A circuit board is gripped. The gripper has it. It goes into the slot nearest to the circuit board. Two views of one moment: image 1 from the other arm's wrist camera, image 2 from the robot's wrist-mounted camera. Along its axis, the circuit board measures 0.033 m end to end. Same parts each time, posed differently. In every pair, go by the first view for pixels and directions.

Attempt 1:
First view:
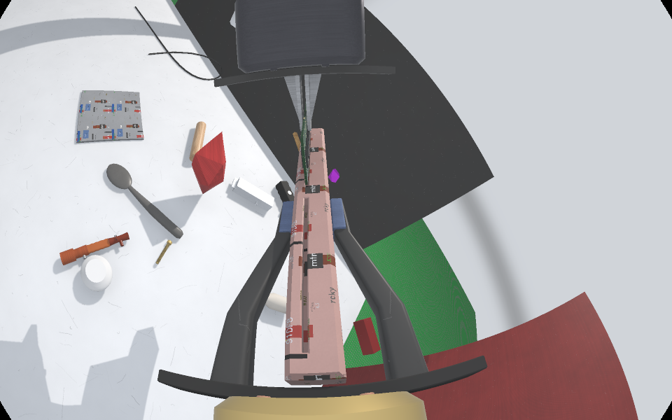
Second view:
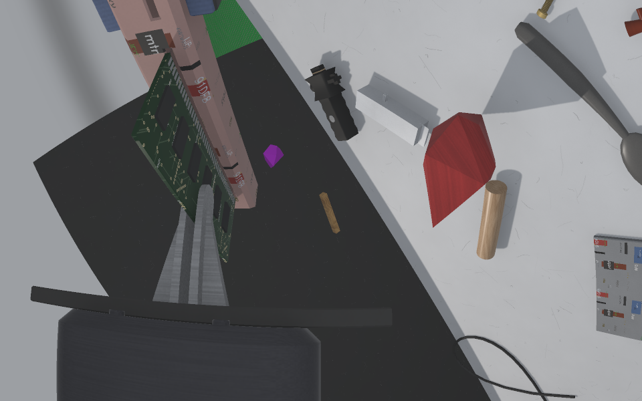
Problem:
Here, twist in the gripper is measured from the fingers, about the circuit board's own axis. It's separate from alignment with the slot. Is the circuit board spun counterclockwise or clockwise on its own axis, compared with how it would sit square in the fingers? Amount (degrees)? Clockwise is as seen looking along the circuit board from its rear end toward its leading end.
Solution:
counterclockwise, 2.2°
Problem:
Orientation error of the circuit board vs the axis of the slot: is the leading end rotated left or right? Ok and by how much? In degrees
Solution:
right, 0.1°
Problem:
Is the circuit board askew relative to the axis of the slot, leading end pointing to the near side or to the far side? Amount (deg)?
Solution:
near side, 0.1°
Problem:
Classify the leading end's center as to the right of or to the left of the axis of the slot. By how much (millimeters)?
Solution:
0 mm

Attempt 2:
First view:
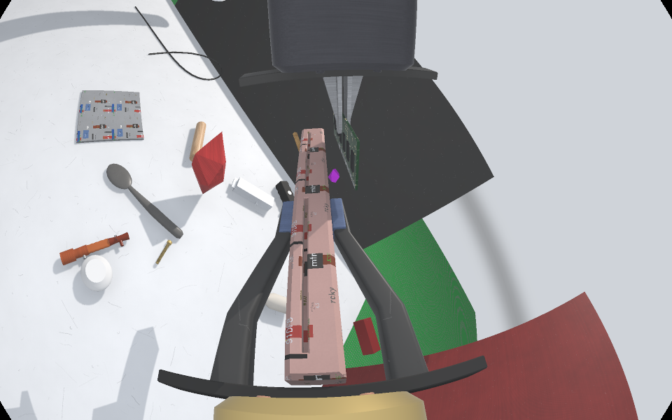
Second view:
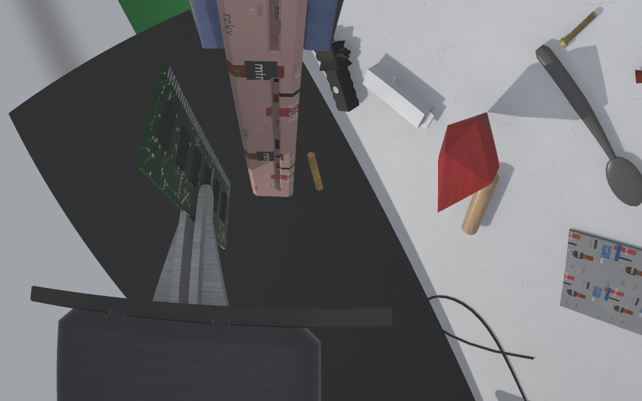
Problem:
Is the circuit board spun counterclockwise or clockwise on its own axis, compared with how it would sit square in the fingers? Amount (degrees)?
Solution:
clockwise, 1.1°
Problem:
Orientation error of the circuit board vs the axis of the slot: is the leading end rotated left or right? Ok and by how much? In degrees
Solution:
0.0°
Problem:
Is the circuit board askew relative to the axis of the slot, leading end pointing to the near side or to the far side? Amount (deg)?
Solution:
0.0°
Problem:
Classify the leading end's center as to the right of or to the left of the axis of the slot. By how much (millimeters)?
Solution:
right, 28 mm

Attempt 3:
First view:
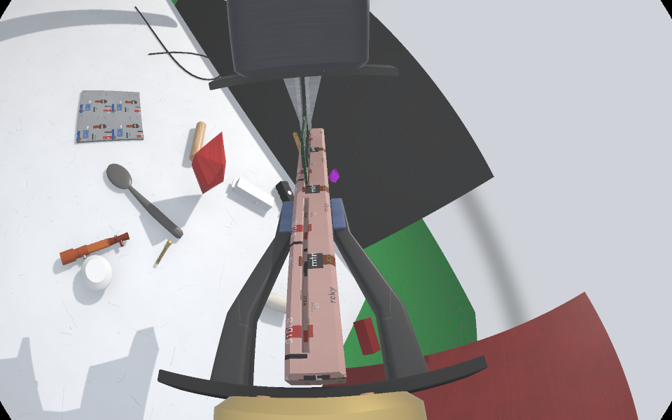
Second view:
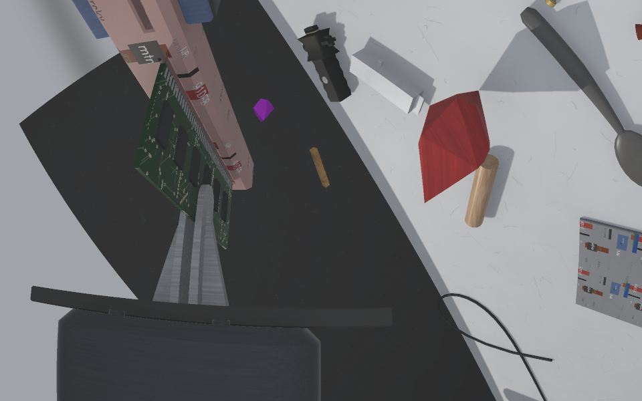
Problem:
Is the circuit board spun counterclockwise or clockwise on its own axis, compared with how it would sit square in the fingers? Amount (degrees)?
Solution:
0.0°
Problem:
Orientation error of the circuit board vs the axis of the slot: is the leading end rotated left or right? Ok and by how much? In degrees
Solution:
0.0°
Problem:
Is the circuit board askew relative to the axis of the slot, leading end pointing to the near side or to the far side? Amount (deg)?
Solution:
0.0°
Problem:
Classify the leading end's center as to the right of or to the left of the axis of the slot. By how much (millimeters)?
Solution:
0 mm
